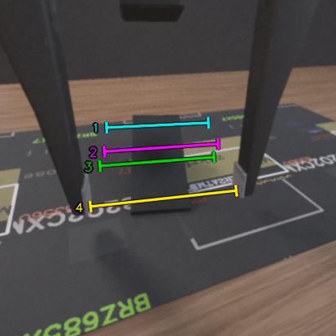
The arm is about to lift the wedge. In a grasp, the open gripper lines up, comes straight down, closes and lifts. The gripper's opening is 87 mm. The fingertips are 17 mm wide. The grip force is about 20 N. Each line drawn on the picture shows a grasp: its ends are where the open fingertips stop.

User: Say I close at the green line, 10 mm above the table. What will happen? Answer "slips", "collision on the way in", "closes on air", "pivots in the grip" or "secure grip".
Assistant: secure grip
